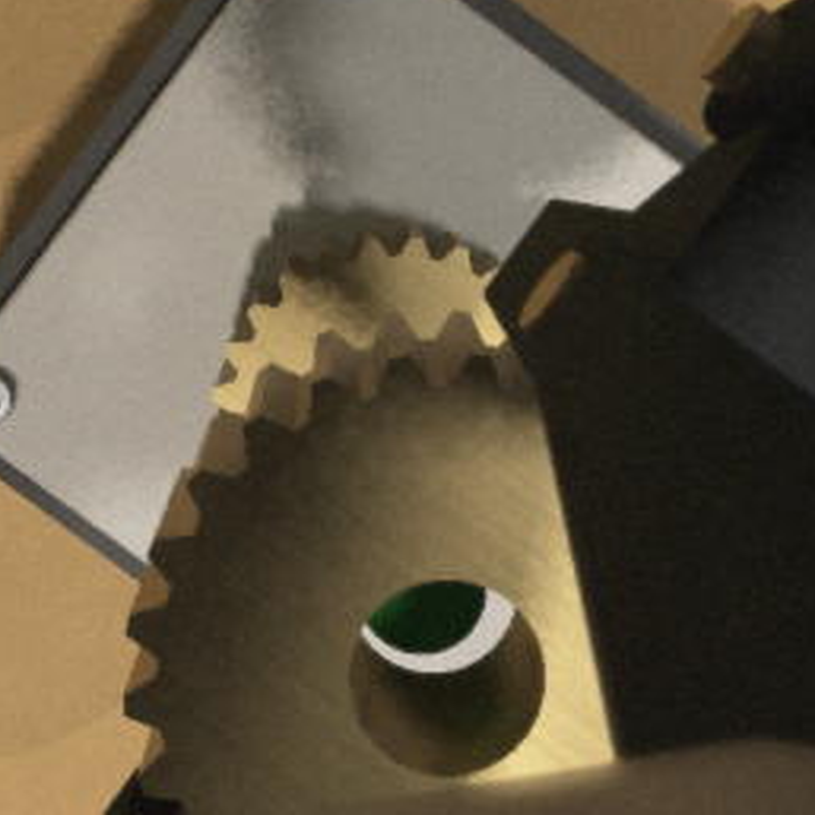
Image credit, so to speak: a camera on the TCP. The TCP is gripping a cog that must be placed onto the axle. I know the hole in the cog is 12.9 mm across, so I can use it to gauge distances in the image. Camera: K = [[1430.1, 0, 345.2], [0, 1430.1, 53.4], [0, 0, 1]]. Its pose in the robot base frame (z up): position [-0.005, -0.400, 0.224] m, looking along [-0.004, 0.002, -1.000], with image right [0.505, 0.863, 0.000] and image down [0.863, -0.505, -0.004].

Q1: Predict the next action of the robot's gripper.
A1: It's lined up and straight, so guide it straight on.

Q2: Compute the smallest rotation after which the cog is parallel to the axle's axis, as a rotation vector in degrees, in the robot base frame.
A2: [0, 0, 0]

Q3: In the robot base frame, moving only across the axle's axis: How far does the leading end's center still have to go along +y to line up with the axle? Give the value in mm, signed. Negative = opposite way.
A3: -1.1

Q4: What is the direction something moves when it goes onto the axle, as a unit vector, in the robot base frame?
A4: [0.00, 0.00, -1.00]

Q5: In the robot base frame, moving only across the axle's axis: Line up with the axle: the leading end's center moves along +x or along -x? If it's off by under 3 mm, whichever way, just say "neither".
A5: neither
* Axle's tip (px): [421, 590]
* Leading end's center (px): [432, 588]
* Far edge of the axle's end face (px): [431, 654]
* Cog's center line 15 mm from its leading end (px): [446, 673]
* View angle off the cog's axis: 20.7 deg
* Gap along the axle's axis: 2.1 mm
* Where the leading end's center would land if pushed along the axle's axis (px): [431, 578]
